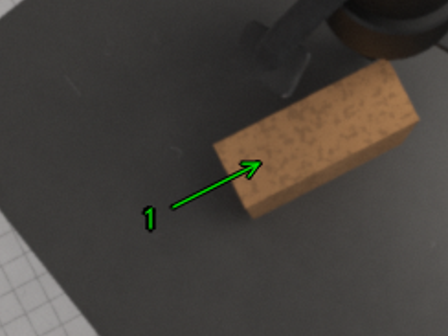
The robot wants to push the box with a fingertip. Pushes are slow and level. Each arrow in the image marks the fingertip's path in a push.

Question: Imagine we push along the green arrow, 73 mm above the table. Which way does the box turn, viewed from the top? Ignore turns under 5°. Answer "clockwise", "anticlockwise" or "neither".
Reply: neither

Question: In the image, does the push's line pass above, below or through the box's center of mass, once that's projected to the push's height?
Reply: Through it

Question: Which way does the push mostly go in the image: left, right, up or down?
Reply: right
